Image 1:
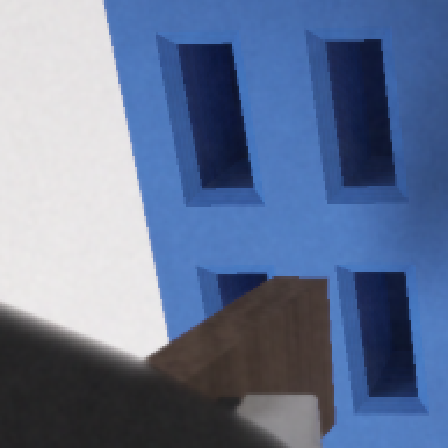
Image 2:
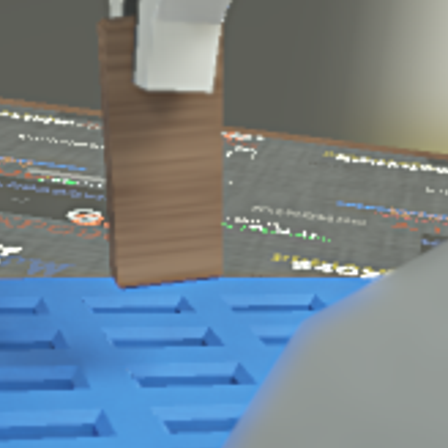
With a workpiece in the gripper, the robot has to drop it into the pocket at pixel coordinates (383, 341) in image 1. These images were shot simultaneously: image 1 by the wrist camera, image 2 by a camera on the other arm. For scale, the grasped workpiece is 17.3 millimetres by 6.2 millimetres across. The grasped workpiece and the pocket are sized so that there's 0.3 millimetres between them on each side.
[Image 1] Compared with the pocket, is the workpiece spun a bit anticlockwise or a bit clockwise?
clockwise
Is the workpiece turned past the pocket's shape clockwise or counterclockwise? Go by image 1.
clockwise
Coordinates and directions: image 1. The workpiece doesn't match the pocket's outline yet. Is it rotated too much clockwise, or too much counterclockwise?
It's rotated too much clockwise.
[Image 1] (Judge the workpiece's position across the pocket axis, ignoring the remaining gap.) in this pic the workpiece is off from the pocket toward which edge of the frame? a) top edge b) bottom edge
a
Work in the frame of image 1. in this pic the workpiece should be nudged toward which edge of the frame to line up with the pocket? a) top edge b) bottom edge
b
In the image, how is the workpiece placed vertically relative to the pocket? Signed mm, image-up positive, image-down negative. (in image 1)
+7 mm
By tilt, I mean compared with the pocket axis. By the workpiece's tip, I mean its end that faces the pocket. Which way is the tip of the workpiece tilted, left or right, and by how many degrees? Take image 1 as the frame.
Right, 2.4 degrees
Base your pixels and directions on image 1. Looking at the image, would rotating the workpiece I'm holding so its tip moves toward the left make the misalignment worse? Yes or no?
No
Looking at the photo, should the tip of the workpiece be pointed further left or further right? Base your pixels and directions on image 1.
It should be pointed further left.
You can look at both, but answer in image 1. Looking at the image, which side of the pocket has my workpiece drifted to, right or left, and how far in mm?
Left, 4 mm
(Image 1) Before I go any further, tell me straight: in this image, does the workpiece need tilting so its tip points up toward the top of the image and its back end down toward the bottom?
Yes
